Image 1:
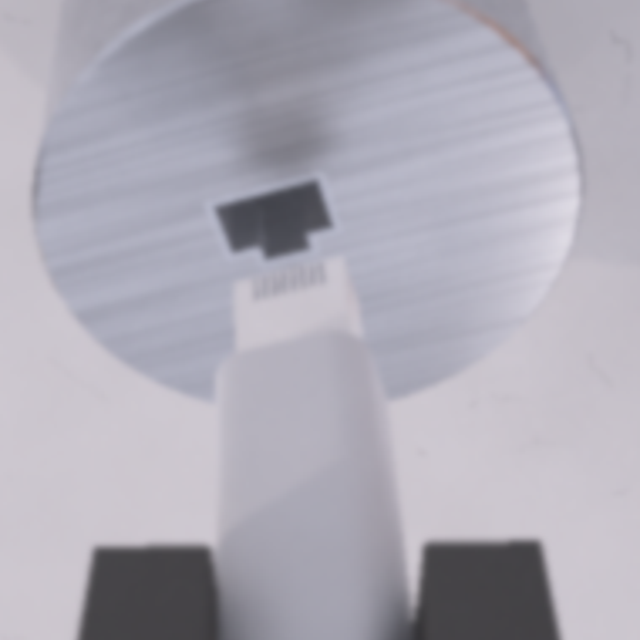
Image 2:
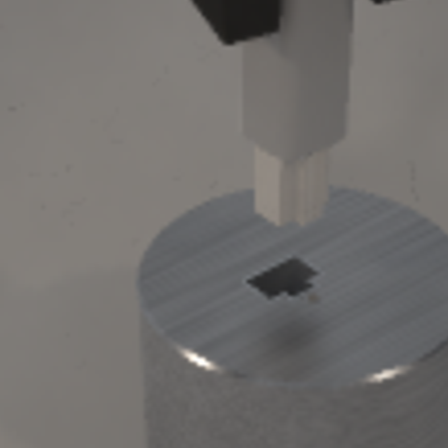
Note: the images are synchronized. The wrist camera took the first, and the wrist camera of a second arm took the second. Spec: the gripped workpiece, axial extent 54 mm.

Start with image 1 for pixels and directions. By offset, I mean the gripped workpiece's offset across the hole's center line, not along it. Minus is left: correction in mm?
-1.8 mm
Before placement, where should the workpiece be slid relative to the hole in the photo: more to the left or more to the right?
It should be slid more to the left.
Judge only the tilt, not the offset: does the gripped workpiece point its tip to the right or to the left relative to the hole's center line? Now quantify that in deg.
0.7° right
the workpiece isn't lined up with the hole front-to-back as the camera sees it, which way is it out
forward, toward the camera
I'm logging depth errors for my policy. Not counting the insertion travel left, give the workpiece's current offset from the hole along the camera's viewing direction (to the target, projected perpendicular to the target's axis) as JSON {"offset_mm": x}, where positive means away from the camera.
{"offset_mm": -0.7}
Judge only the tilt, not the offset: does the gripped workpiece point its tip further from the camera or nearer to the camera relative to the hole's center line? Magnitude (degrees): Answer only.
0.4° nearer
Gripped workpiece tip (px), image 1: [296, 290]
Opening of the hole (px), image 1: [274, 216]
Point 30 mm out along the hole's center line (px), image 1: [286, 401]
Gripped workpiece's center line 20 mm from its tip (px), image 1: [305, 427]
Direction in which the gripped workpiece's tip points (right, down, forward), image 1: [-0.03, -0.73, 0.68]
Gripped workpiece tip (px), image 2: [291, 208]
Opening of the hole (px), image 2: [282, 277]
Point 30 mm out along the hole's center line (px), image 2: [287, 135]
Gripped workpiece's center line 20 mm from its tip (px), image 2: [294, 109]
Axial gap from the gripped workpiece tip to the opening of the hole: 14.3 mm
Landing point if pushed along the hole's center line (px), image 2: [289, 272]
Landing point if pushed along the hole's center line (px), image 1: [290, 210]
